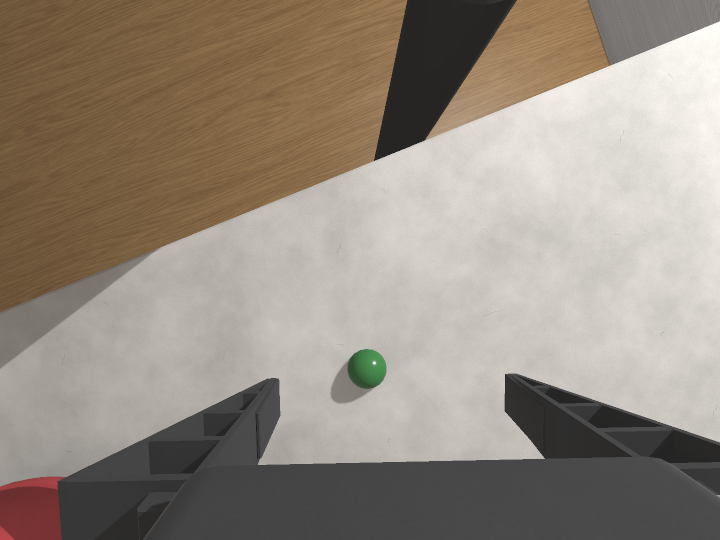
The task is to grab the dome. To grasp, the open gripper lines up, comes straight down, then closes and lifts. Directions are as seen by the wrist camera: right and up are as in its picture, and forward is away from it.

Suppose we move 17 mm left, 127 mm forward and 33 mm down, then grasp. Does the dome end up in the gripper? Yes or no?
No

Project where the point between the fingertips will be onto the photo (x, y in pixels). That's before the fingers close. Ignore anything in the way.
(357, 381)

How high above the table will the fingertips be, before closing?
16 mm

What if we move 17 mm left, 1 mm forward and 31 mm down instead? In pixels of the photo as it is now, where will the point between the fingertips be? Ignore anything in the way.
(354, 462)

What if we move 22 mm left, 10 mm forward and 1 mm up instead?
(343, 385)

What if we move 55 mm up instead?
(392, 271)

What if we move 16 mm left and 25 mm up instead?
(355, 337)
